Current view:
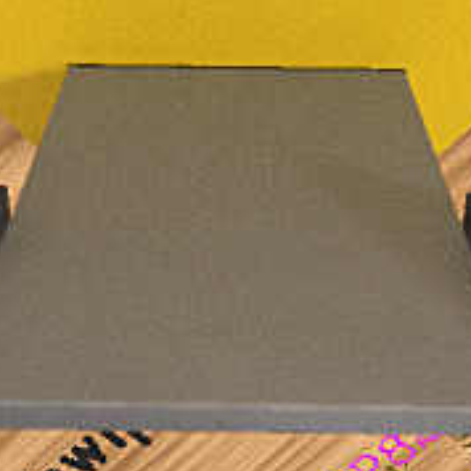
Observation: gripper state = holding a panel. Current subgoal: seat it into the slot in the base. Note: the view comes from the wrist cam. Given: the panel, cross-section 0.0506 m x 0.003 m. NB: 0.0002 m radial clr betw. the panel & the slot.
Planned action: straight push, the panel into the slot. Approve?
Yes. It's lined up and straight, so guide it straight in.
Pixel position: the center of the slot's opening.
(236, 76)
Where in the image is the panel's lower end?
(236, 77)
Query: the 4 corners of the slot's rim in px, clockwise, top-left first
(67, 63), (405, 68), (404, 90), (68, 85)
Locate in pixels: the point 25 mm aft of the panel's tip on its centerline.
(236, 141)
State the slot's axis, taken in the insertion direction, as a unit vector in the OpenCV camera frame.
[0.01, -0.46, 0.89]
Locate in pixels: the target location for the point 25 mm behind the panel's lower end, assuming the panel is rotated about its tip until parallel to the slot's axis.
(235, 142)
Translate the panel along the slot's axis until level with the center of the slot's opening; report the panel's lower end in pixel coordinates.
(236, 77)
